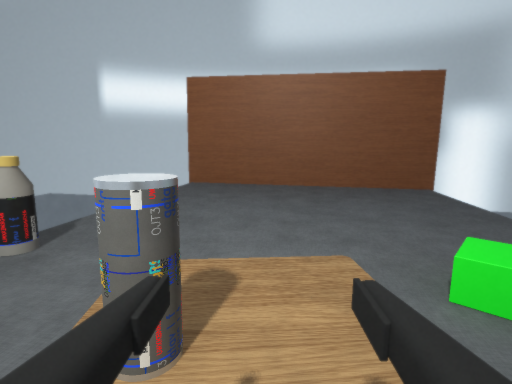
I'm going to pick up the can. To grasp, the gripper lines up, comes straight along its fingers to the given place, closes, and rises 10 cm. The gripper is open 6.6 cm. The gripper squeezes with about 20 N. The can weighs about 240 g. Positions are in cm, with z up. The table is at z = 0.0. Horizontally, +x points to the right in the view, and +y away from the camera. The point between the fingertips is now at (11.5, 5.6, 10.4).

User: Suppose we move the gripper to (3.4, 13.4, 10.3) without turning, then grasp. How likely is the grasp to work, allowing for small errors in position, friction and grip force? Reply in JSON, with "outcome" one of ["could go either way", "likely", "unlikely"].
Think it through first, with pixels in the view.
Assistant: Open fingertips: (75, 228) and (180, 230)
Their height above the table: 10.3 cm
Way in: clear.
The fingers overlap it by 0.4 cm from their tips.
They only catch its edge, so the first finger pushes it aside.
Answer: {"outcome": "unlikely"}
